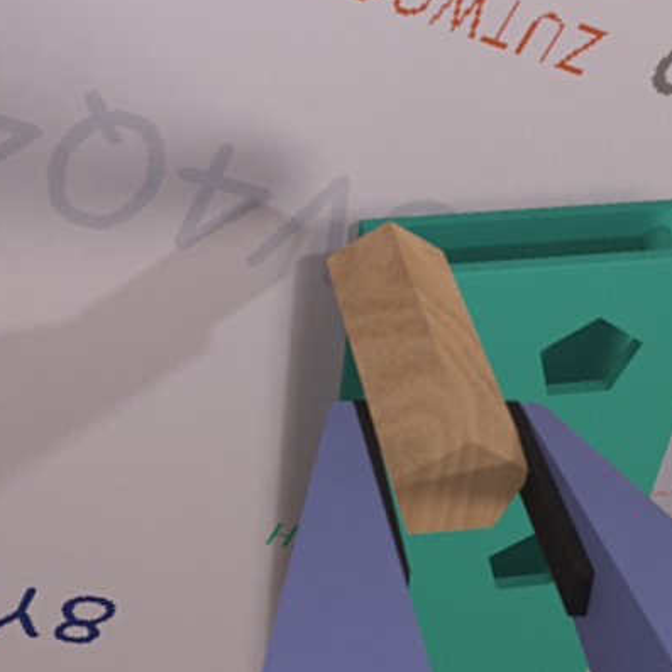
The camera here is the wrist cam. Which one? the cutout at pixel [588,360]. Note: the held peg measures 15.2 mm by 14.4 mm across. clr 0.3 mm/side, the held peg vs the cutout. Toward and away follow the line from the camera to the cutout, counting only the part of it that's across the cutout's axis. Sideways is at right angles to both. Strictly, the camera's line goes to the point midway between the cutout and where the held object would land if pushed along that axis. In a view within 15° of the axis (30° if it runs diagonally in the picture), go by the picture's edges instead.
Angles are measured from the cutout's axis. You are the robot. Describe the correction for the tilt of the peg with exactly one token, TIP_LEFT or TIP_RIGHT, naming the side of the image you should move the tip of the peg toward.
TIP_LEFT
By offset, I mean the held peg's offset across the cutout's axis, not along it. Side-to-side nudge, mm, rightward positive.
19 mm
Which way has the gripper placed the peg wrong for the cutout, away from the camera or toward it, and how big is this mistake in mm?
Toward the camera, 38 mm.
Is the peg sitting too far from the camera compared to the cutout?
No
